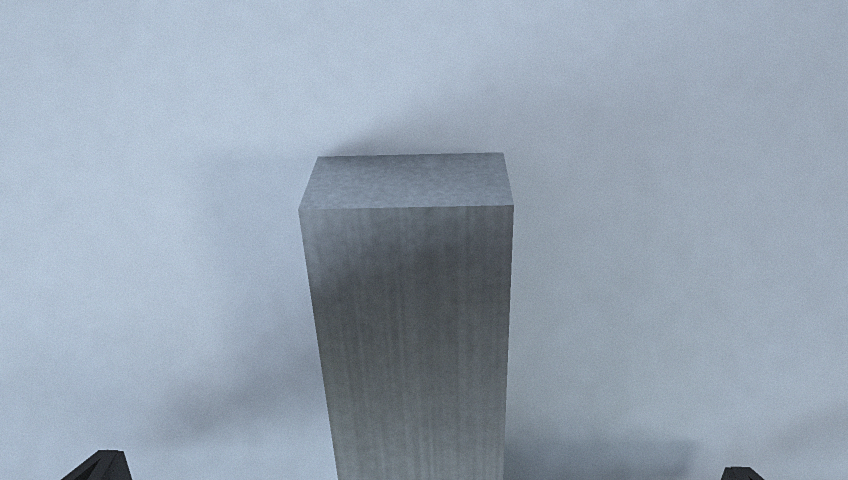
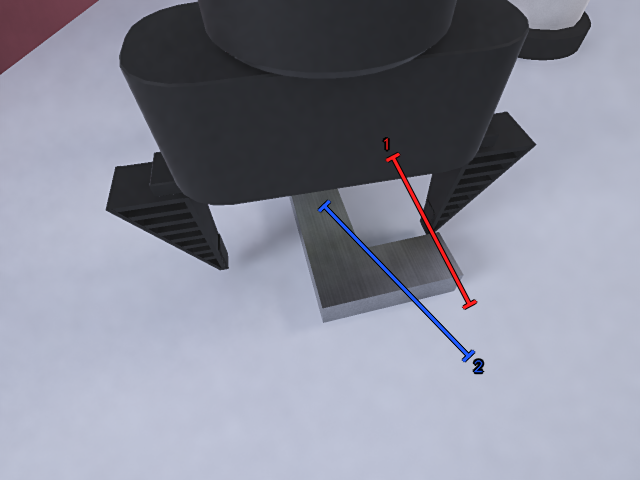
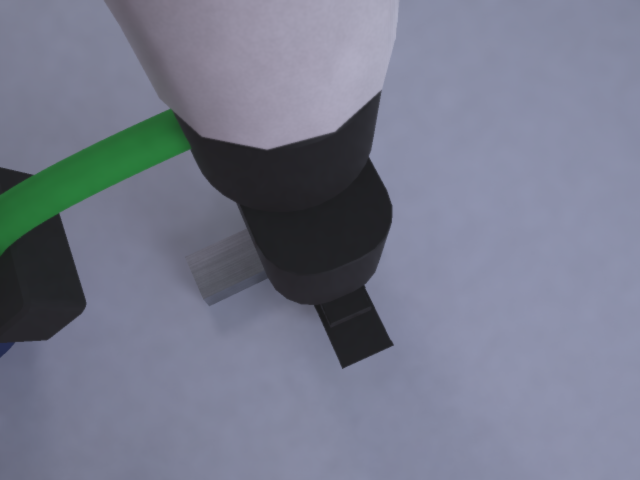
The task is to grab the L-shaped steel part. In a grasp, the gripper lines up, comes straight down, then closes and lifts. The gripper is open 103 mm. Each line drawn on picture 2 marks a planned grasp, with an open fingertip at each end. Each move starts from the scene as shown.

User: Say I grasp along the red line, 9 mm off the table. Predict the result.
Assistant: It slips out as the fingers close.

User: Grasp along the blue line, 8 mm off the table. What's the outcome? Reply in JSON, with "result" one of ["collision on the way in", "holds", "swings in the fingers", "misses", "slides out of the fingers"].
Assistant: {"result": "collision on the way in"}
